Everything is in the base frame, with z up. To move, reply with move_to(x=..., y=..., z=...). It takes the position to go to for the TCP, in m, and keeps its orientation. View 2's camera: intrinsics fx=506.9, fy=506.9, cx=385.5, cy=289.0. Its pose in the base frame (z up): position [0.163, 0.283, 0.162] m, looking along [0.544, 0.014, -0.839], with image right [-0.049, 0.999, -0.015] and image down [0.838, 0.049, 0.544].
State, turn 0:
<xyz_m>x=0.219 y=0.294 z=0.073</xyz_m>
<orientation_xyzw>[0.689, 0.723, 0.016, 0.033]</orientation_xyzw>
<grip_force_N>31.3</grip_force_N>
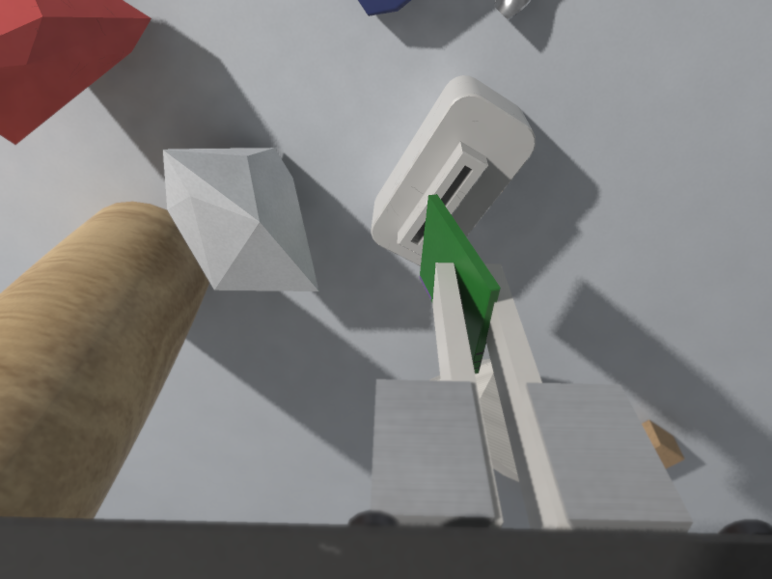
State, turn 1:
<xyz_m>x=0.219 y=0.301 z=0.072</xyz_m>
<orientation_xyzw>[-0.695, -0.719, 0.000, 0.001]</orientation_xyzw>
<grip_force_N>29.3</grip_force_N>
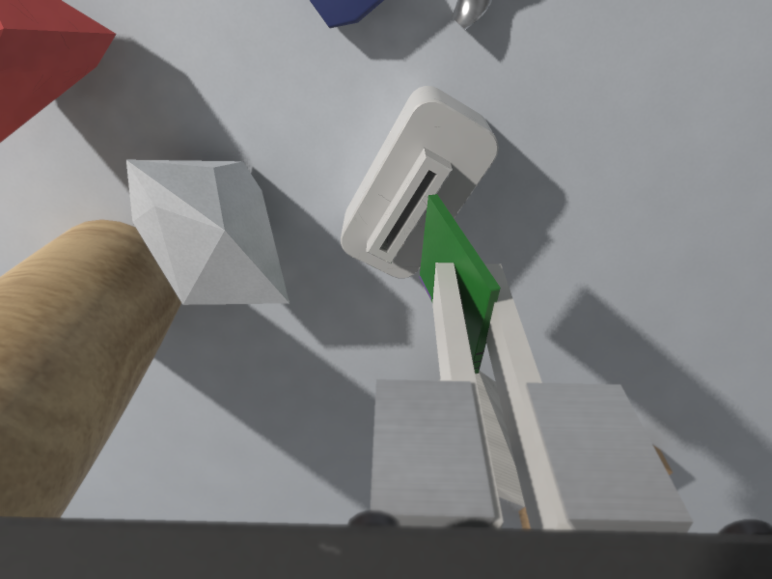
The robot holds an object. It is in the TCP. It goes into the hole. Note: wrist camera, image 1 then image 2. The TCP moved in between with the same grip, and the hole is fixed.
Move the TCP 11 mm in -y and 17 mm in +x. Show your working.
Now at x=0.219 y=0.301 z=0.072
Move by x=0.017 y=-0.011 z=0.000
x: 0.219 + 0.017 = 0.236
y: 0.301 - 0.011 = 0.290
z: 0.072 + 0.000 = 0.072
=> move_to(x=0.236, y=0.290, z=0.072)
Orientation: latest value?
[-0.695, -0.719, 0.000, 0.001]
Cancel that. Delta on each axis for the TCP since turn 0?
x=0.000 y=0.007 z=-0.001
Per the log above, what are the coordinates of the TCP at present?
x=0.219 y=0.301 z=0.072
